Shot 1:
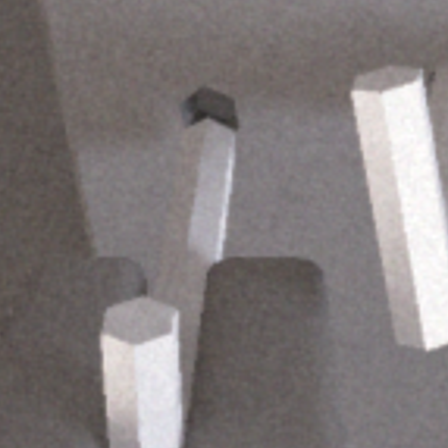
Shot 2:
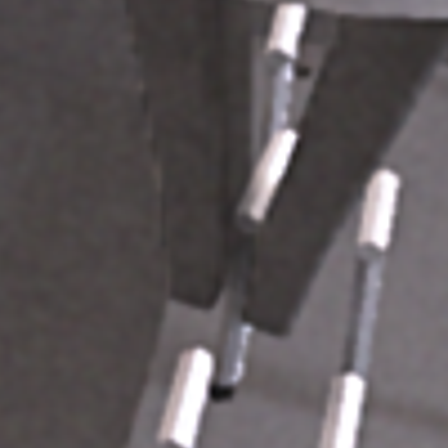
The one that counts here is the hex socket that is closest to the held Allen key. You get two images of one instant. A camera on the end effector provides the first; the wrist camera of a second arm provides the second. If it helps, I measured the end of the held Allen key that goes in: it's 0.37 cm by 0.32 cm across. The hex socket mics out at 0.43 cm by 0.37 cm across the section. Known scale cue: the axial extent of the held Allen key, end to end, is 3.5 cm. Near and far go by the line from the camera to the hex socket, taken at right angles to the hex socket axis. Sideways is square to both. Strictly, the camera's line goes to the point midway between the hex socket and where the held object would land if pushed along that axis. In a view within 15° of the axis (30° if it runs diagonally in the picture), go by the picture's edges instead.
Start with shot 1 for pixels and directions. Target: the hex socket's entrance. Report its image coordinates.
(209,116)
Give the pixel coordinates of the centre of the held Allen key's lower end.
(208,141)
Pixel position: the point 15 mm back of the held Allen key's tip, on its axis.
(186,284)
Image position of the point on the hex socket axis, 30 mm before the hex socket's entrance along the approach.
(100,337)
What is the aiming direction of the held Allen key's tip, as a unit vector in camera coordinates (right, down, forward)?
[0.02, -0.40, 0.91]
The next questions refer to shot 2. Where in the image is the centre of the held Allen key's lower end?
(225,375)
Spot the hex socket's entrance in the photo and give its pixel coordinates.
(219,391)
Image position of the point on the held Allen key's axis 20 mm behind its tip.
(241,282)
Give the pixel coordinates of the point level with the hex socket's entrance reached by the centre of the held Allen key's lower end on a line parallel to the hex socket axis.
(223,394)
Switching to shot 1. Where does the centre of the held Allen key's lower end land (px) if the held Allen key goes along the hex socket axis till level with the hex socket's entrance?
(218,120)
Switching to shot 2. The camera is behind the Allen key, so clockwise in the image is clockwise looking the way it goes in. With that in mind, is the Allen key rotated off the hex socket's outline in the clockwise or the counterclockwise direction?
It's rotated off in the clockwise direction.
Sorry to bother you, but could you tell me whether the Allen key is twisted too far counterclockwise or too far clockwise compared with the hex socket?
Clockwise
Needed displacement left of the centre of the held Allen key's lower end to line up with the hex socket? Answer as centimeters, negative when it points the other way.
0.05
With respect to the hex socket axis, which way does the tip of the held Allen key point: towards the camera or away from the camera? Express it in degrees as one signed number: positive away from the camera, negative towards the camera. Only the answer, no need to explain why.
11.0
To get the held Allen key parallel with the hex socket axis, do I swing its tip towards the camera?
Yes
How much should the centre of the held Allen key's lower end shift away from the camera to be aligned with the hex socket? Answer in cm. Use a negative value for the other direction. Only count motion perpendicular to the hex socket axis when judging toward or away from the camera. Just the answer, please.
0.04
